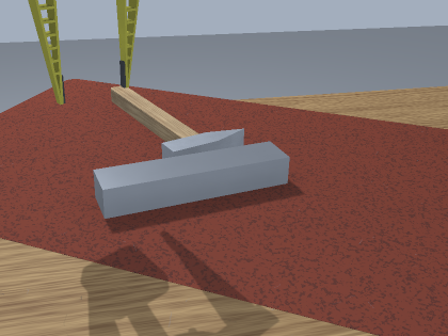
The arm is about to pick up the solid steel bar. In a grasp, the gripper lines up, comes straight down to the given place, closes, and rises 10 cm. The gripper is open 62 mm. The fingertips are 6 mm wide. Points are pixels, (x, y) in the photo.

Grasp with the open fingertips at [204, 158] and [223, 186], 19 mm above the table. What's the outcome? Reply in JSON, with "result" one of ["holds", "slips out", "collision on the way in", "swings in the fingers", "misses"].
{"result": "swings in the fingers"}
